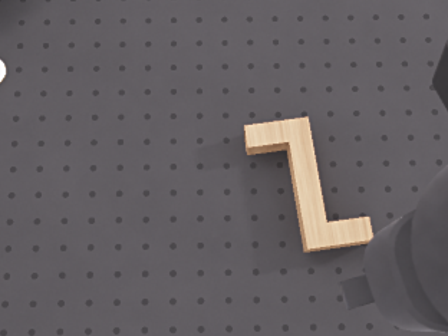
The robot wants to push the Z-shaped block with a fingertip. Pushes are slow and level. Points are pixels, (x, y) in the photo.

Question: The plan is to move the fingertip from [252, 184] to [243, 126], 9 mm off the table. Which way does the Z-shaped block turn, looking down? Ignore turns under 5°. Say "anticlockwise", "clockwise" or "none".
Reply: clockwise
